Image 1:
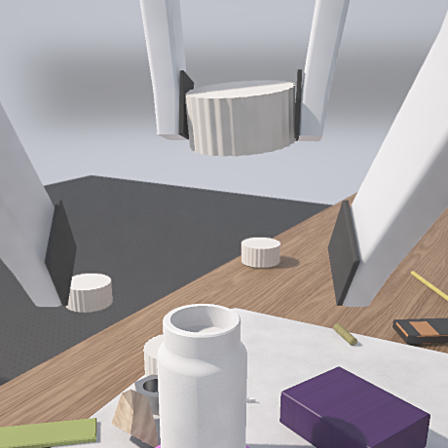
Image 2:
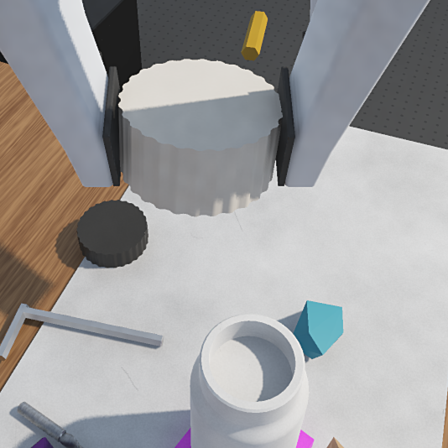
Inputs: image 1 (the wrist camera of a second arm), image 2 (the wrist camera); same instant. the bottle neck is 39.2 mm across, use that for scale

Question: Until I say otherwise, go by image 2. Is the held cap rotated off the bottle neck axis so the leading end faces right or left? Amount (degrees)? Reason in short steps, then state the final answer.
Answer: Leading end at (196, 163)
20 mm back along its center line: (200, 106)
If it were straight, that would be at (196, 110)
The difference has a component of 3.8 px right
At about 3.72 px/mm, that's 3.8 / 3.72 = 1.0 mm
Its upper end leans asin(1.0 / 20) = 3° that way, so its leading end points left
Final answer: 3 degrees left
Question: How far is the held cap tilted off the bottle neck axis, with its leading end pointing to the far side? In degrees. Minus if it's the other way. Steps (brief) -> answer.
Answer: If it were straight, the held cap would be seen about 45° from end-on
It's seen about 51° from end-on
Its upper end leans 51 - 45 = 6° to the far side, so its leading end points to the near side
Final answer: -6
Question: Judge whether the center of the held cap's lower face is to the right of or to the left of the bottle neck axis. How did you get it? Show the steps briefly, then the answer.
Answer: Leading end at (196, 163), bottle neck at (252, 359)
Gap along the axis ≈ 88.9 mm
Pushed straight on, it lands at (197, 325)
Its miss has a component of 56.7 px left
Scale that way ≈ 2.65 px/mm
Offset = 56.7 / 2.65 = 21.4 mm
Final answer: left
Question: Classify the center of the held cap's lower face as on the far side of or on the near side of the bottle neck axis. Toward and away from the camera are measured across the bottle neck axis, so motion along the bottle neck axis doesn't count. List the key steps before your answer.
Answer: Image 2: leading end at (196, 163), bottle neck at (252, 359)
Image 1: leading end at (242, 142), bottle neck at (201, 318)
Let g be the gap along the axis, d the offset away from image 2's camera, and s the offset to the right in image 2
s ≈ -21.4 mm
In image 2 it looks 50.9 mm out along the axis: 0.47 g + 0.88 d + 0.08 s = 50.9
In image 1 it looks 73.4 mm out along the axis: 0.91 g - 0.41 d + 0.1 s = 73.4
Solving: g = 88.6 mm, d = 12.5 mm
Final answer: far side
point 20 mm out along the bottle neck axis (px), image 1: (201, 281)
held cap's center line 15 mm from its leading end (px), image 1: (240, 105)
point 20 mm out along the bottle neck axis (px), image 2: (255, 331)
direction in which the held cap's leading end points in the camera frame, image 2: [-0.06, 0.79, 0.61]
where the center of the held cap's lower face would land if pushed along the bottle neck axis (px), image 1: (239, 333)
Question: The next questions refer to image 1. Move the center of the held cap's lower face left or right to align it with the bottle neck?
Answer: left
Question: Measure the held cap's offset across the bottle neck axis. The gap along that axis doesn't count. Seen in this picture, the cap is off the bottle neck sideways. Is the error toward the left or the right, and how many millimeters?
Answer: Toward the right, 18.4 mm
